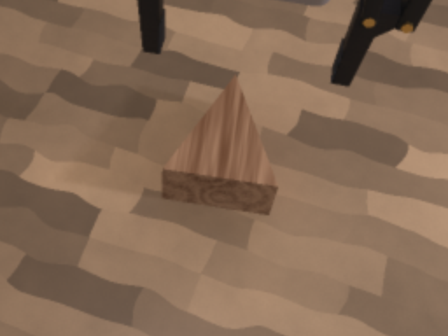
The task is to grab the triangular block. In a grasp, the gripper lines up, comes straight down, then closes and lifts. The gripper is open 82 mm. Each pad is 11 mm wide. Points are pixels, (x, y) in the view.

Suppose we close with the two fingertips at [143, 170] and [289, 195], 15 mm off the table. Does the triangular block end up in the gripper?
Yes
